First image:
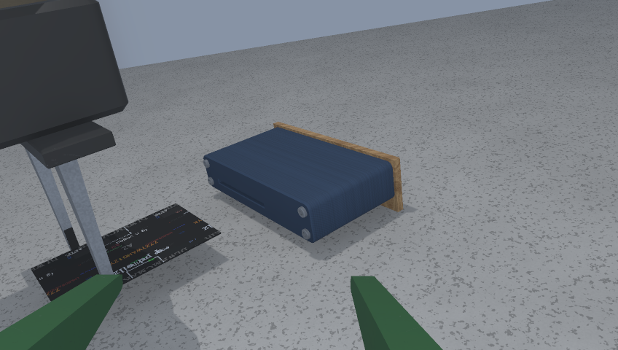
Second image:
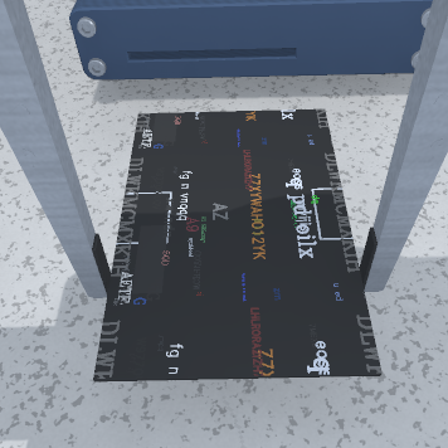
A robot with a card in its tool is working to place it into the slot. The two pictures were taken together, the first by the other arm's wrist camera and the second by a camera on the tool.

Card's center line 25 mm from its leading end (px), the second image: (232, 167)
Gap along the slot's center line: 33.9 mm
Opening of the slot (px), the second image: (211, 55)
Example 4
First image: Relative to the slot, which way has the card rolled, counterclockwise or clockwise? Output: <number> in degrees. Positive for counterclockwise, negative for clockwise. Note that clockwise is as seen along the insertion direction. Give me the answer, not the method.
-1
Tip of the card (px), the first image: (197, 217)
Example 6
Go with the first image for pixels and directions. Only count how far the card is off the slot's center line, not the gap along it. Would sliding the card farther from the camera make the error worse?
No
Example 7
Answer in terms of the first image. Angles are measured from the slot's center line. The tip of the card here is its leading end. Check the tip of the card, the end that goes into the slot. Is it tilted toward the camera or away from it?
Away from it
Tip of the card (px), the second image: (231, 112)
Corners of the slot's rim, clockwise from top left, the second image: (127, 53), (295, 49), (295, 56), (128, 60)
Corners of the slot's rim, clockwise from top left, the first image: (218, 179), (263, 203), (264, 207), (218, 182)
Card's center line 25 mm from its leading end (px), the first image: (158, 235)
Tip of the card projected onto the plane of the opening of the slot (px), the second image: (234, 52)
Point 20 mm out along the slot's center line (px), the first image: (212, 205)
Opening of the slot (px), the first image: (239, 192)
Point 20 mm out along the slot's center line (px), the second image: (207, 88)
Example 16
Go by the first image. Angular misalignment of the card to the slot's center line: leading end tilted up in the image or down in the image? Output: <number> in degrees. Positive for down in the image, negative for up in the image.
-1
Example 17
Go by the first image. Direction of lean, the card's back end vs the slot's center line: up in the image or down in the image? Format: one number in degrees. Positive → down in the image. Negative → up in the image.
+1
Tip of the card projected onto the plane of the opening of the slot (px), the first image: (245, 194)
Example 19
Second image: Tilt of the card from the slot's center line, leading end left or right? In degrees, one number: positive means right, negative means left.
-2
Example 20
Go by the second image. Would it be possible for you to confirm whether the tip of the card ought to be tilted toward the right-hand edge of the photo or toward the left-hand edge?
It ought to be tilted toward the right-hand edge.
